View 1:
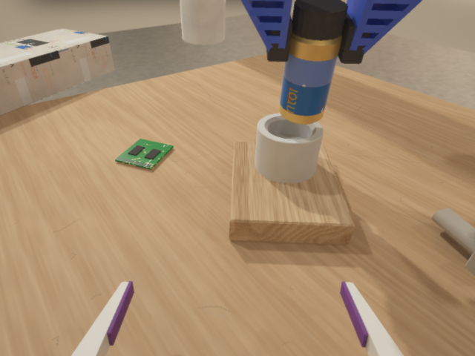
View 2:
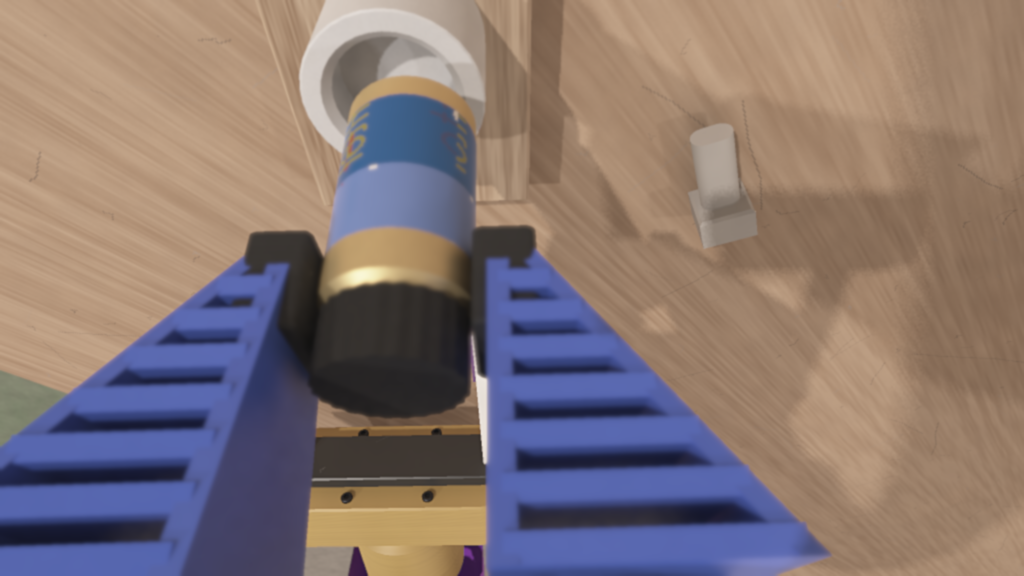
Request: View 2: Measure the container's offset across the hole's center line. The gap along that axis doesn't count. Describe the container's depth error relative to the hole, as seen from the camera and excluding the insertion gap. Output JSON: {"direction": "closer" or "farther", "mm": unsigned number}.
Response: {"direction": "closer", "mm": 1.8}
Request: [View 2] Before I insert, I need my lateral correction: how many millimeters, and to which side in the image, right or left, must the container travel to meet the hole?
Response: 4.8 mm, left
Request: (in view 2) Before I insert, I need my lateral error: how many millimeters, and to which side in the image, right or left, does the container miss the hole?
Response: 4.8 mm, right
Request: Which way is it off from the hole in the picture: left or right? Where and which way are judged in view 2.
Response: Right
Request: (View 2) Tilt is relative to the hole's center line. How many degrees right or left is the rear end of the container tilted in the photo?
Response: 2.0° right.
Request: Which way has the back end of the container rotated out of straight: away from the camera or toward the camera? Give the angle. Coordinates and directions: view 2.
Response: Away from the camera, 7.9°
